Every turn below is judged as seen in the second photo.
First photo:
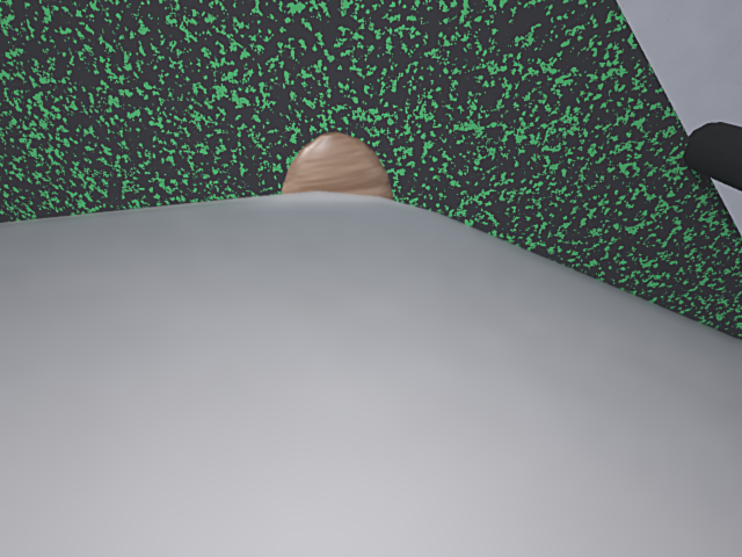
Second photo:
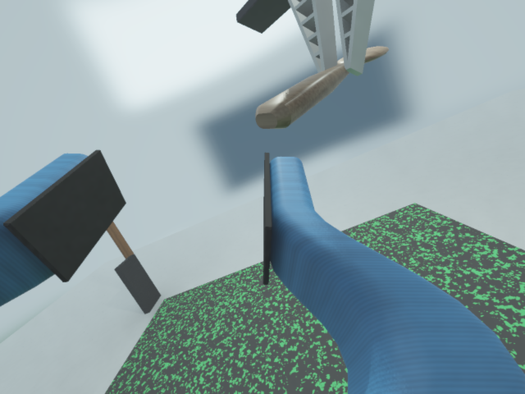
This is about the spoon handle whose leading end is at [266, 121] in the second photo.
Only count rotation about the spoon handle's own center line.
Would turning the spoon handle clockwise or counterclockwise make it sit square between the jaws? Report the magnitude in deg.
16° counterclockwise
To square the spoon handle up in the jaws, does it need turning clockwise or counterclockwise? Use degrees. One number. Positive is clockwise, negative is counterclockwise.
-16
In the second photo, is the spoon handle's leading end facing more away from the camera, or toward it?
toward
